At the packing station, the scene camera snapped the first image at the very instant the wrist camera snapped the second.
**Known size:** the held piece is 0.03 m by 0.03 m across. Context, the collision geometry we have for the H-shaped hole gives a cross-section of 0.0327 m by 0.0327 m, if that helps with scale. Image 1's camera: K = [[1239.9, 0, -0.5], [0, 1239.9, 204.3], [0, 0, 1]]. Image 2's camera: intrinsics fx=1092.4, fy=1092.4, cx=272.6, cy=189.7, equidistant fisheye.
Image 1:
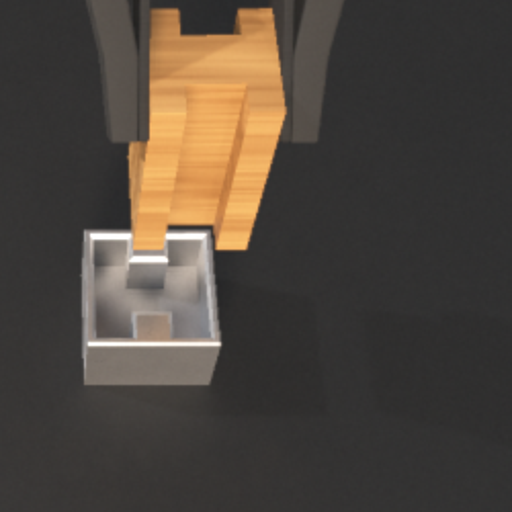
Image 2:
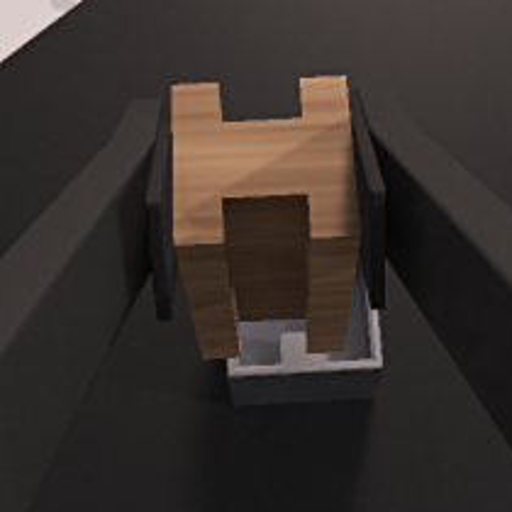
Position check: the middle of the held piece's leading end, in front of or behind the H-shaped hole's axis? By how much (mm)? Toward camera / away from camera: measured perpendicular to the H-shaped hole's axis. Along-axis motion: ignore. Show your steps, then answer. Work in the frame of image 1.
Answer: Image 1: bottom at (185, 201), H-shaped hole at (150, 285)
Image 2: bottom at (270, 290), H-shaped hole at (301, 299)
Let g be the gap along the axis, d the offset away from image 1's camera, and s the offset to the right in image 1
s ≈ 5.5 mm
In image 1 it looks 24.1 mm out along the axis: 0.47 g + 0.88 d - 0.01 s = 24.1
In image 2 it looks 1.8 mm out along the axis: 0.34 g - 0.93 d + 0.12 s = 1.8
Solving: g = 31.9 mm, d = 10.4 mm
So: behind, 10.4 mm
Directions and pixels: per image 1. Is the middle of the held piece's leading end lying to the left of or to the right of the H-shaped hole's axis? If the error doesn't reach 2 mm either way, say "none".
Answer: right
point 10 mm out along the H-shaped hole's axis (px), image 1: (153, 268)
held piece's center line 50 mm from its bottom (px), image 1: (206, 92)
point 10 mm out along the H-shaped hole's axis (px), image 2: (301, 284)
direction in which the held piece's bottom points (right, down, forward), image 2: [0.02, 0.43, 0.90]
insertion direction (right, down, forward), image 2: [0.02, 0.43, 0.90]
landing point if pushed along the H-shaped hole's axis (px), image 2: (272, 335)
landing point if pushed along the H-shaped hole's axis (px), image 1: (174, 258)
